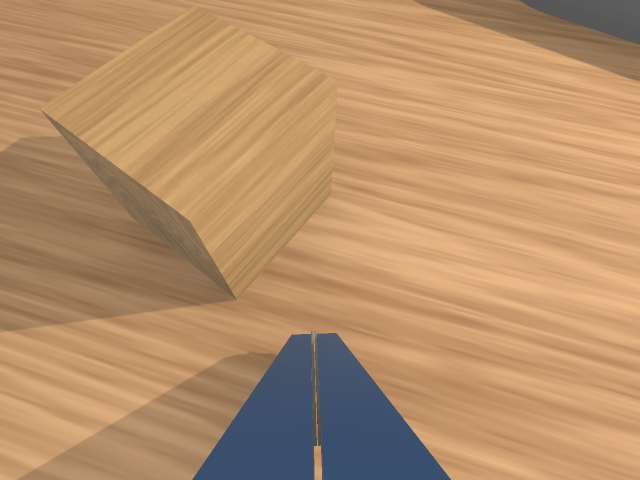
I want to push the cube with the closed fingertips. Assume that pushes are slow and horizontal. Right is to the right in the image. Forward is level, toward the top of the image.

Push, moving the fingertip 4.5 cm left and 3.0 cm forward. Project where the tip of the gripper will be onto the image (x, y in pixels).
(167, 247)

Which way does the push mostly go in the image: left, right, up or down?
left

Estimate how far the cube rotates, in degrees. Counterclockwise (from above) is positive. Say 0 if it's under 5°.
-35

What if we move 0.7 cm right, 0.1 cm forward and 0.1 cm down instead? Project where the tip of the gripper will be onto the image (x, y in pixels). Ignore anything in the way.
(339, 343)

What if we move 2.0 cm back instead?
(313, 430)

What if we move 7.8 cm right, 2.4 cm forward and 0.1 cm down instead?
(573, 267)
